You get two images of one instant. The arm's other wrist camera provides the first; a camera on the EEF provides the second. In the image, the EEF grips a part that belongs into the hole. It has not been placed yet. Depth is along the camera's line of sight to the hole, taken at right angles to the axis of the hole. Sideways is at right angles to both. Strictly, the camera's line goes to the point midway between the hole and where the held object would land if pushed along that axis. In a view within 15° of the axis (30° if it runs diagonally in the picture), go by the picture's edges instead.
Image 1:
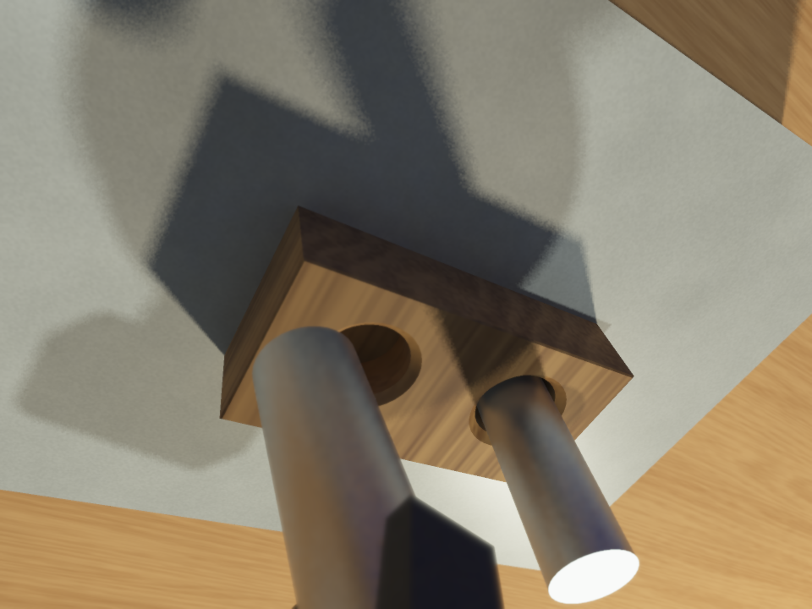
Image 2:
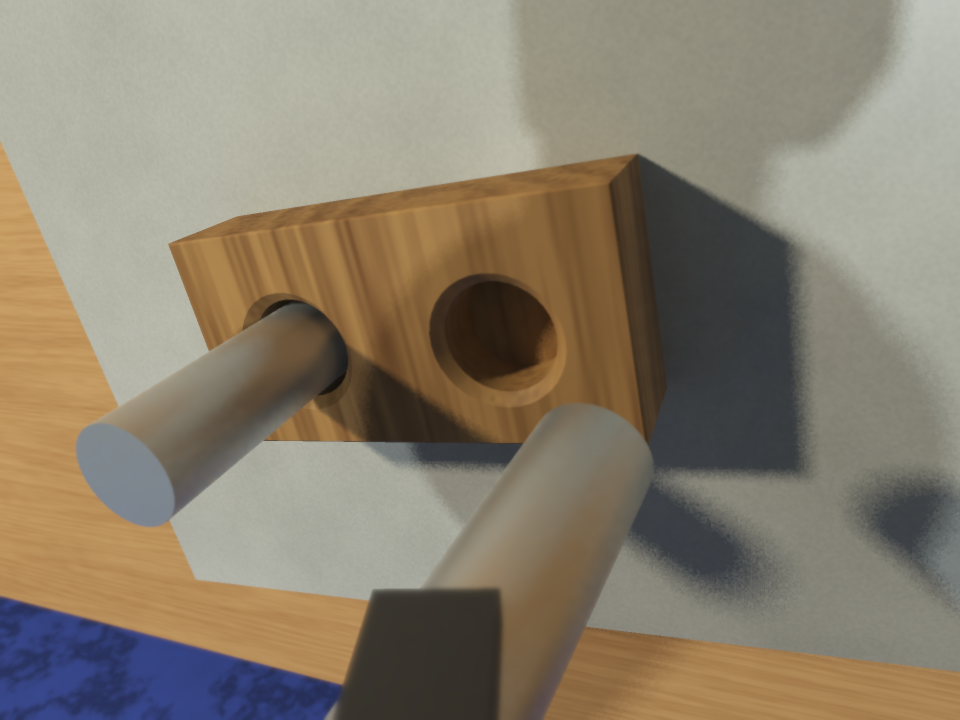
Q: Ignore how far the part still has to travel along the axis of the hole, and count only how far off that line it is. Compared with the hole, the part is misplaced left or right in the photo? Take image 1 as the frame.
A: Left
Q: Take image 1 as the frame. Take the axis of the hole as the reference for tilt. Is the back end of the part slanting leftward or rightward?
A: It slants rightward.
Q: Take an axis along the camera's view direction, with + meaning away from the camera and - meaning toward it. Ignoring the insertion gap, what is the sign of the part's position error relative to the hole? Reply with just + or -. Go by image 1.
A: -
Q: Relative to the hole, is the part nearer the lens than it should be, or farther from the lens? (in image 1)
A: Nearer
